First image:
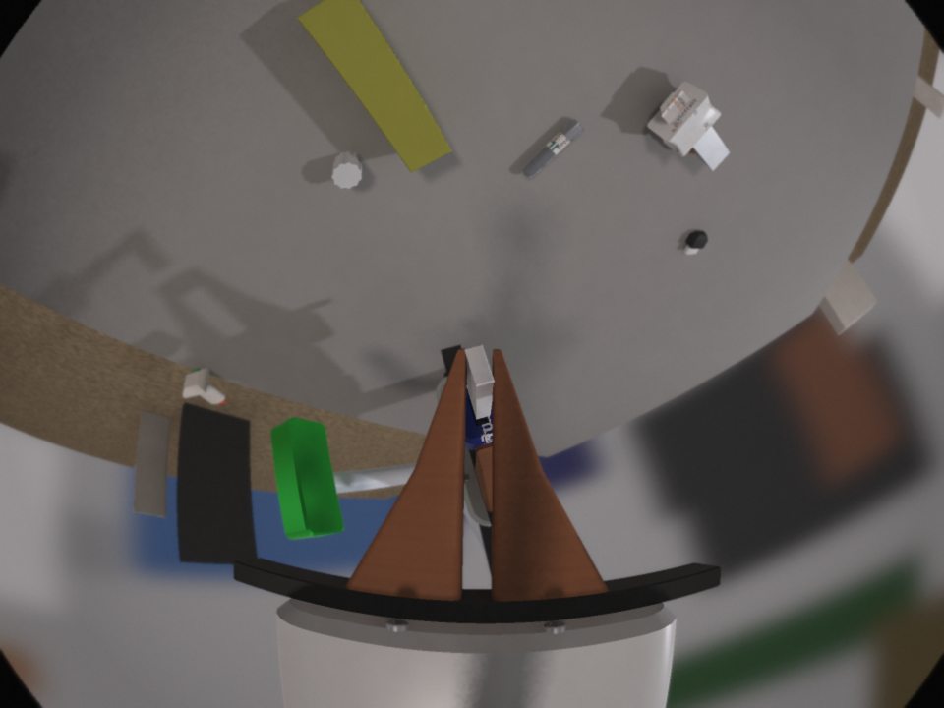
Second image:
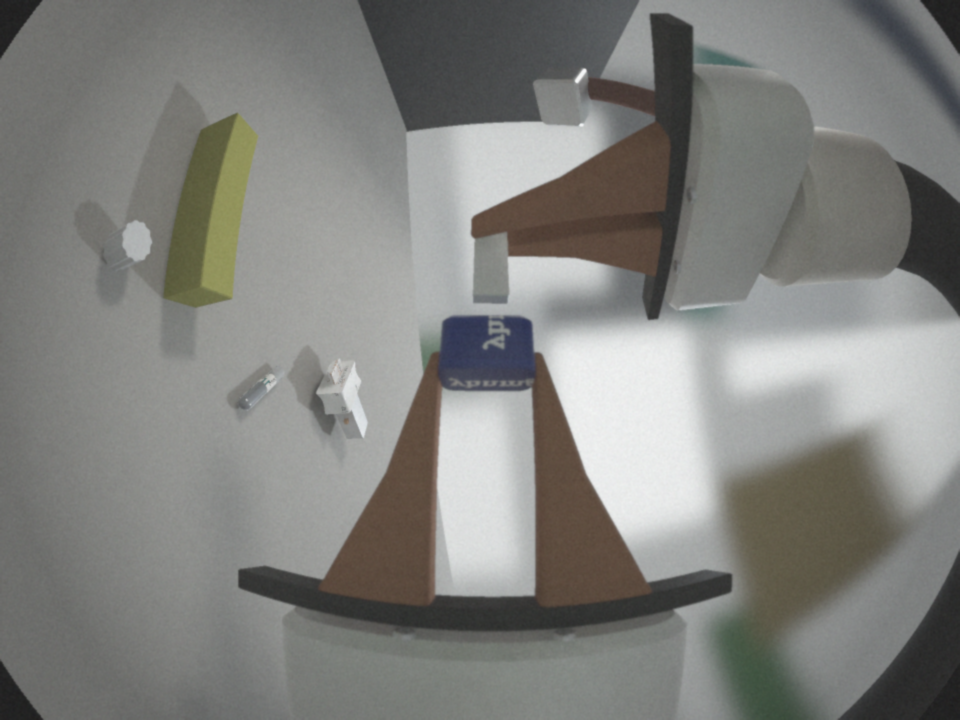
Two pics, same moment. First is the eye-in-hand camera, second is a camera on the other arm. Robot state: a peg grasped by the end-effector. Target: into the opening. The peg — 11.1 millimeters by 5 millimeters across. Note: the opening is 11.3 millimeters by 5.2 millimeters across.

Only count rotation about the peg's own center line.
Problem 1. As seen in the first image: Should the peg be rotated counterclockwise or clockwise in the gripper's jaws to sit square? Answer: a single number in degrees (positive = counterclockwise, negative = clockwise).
-17
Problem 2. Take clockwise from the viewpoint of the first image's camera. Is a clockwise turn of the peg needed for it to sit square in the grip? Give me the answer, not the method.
yes
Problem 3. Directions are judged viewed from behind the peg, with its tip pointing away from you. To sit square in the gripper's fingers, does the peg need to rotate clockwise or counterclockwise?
clockwise
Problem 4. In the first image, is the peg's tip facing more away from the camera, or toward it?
away
